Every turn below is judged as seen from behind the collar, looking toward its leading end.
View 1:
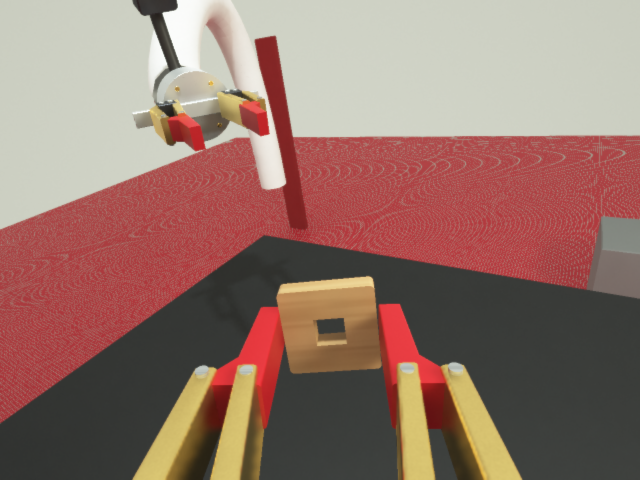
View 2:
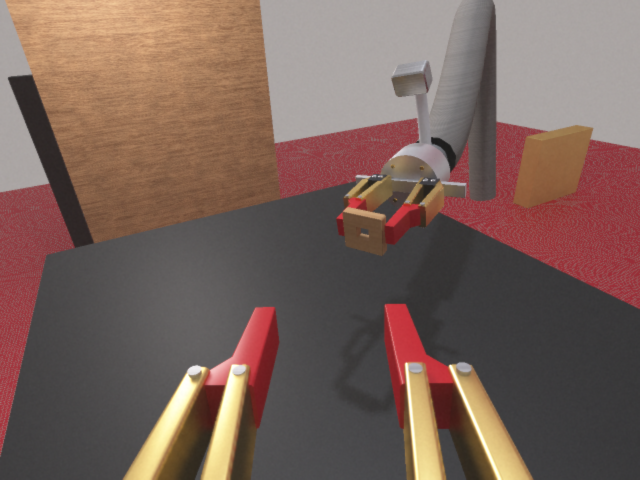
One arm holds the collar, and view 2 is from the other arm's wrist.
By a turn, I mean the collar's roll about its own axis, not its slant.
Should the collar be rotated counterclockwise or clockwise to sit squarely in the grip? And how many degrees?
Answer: 4.1 deg clockwise
